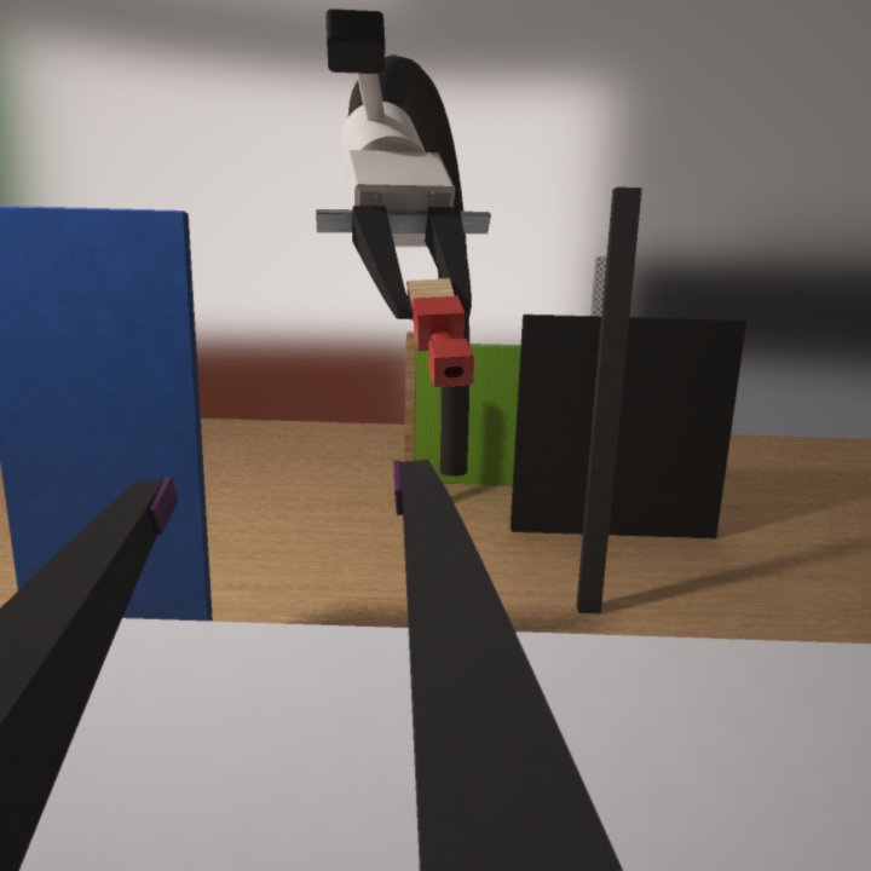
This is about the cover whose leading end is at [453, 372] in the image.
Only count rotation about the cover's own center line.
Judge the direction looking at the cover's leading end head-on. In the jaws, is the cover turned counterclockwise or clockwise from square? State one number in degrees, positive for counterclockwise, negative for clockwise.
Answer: 4

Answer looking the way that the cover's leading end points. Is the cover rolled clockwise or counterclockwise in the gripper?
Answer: clockwise

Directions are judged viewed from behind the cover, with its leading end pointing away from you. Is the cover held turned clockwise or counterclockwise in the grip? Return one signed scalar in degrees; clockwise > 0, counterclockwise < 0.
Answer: 4
